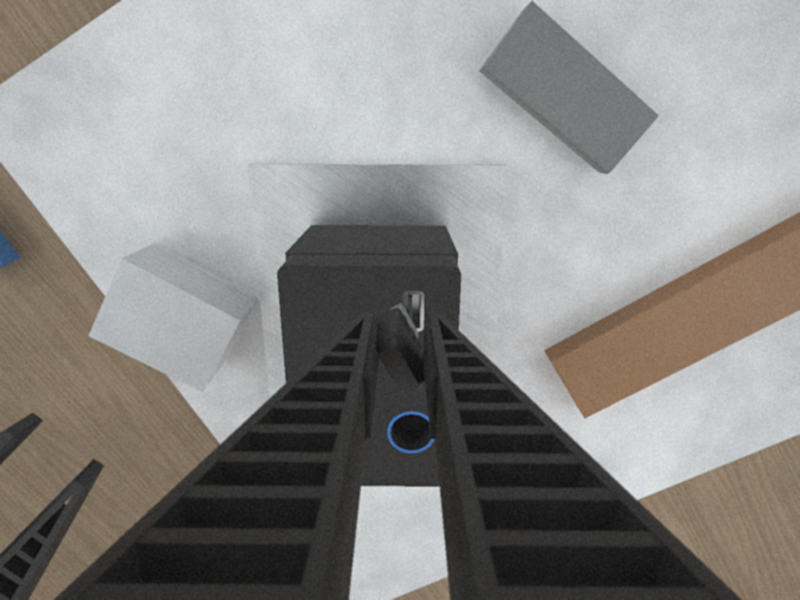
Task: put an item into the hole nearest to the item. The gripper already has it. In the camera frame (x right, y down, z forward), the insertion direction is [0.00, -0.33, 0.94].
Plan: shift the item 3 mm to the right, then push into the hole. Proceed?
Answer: No. Tilt the item's back end 2° to the right, pivoting on its tip. Twist it 29° clockwise, as seen from its back end. Then make that move, and guide it straight in.
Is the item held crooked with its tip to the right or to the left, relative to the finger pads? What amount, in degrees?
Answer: 2° right
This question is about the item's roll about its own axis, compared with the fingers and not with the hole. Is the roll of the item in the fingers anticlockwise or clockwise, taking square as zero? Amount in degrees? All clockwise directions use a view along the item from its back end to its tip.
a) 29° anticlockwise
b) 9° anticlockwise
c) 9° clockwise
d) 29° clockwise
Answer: a
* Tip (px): (404, 320)
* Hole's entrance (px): (413, 311)
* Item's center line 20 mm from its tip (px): (401, 345)
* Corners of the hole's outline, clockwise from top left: (406, 294), (420, 294), (420, 328), (405, 328)
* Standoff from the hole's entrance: 9 mm
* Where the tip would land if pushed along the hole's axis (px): (404, 311)
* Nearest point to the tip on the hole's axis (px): (413, 321)
